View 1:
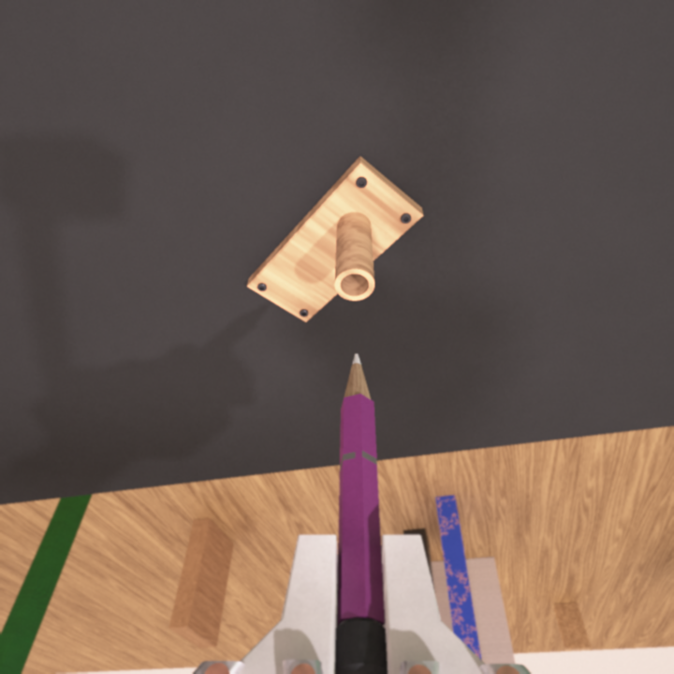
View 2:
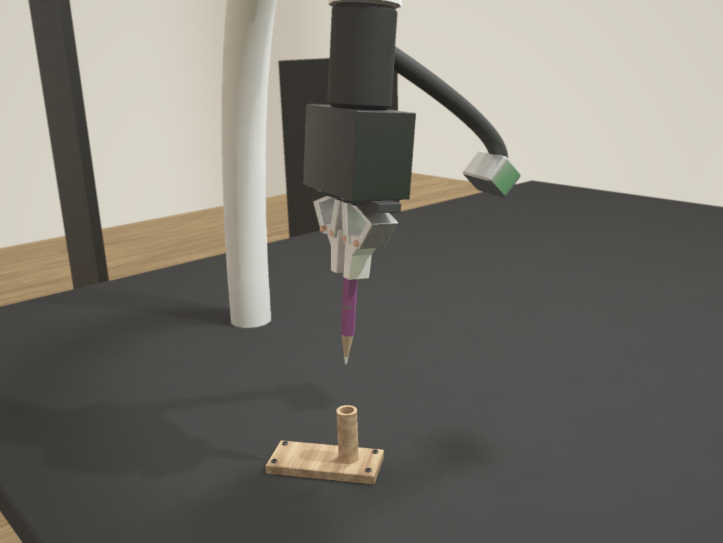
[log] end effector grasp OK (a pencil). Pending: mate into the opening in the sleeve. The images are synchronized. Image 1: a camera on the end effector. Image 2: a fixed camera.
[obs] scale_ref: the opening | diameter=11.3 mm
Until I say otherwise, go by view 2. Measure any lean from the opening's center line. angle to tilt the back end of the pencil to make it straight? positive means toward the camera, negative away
+3°

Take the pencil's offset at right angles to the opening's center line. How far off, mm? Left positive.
-0.8 mm

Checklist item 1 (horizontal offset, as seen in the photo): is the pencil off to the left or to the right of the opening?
Right

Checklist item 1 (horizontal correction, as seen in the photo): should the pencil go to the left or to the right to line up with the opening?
Left

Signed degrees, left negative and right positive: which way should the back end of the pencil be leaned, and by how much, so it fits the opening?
-5°
